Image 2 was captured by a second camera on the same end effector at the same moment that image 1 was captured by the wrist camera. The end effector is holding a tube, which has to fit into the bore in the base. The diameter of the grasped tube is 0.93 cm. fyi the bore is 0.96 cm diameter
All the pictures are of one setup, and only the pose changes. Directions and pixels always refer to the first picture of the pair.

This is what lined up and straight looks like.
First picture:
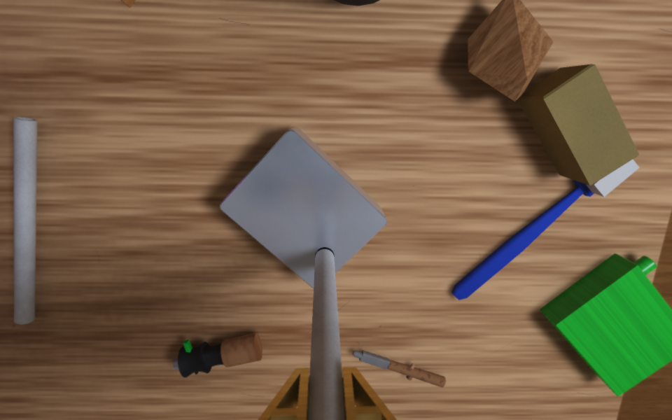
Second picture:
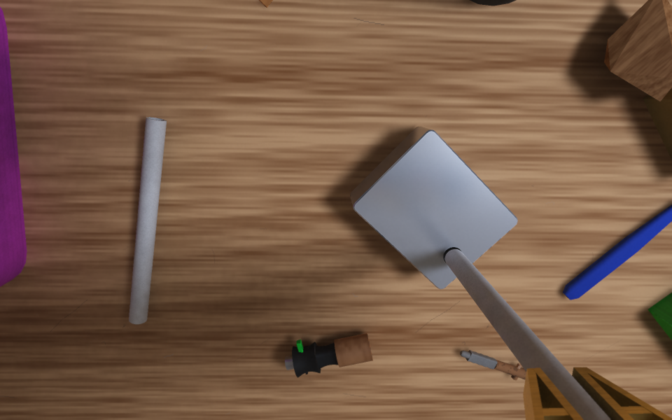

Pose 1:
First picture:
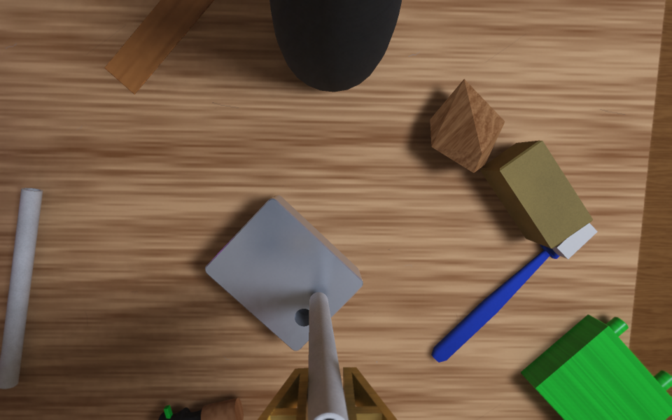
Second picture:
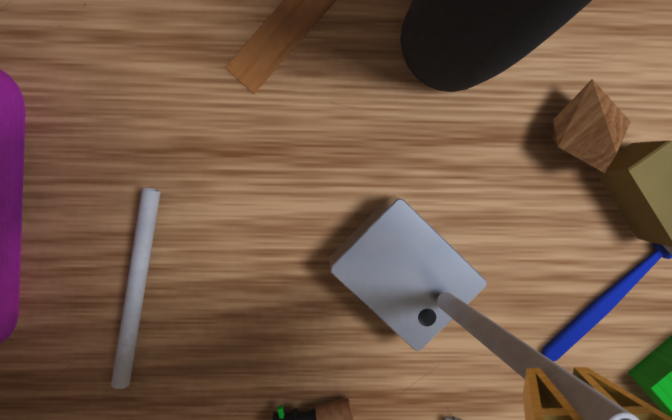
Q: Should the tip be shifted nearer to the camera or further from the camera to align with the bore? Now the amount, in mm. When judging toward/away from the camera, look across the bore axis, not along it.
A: Further, 11.3 mm
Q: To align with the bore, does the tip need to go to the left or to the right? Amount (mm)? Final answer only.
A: Left, 6.7 mm
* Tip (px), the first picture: (318, 301)
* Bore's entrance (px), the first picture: (303, 317)
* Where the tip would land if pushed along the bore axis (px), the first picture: (318, 297)
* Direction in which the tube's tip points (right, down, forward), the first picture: [-0.05, -0.02, 1.00]
